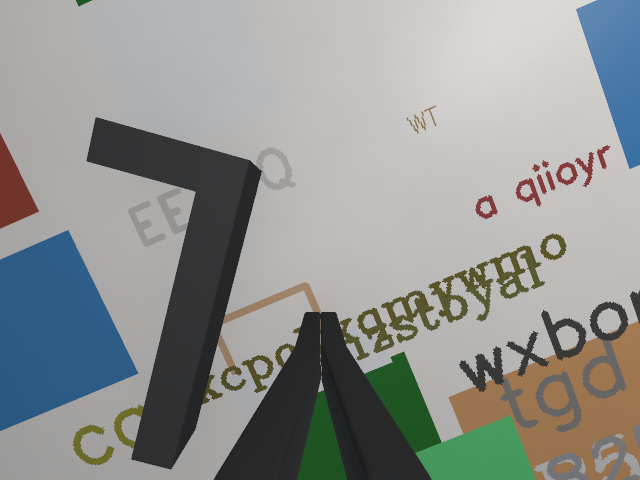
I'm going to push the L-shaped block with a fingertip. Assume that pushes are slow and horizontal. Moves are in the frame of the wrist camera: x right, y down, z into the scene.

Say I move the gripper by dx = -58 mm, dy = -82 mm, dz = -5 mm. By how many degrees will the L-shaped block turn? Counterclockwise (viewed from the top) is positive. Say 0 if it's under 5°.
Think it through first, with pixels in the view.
The push goes from (320, 327) to (194, 151).
In the view, it goes mostly up.
The center of mass is at (191, 272).
The push's line passes right of the center of mass.
Pushing up, right of the center of mass, turns it counterclockwise.
Answer: 21
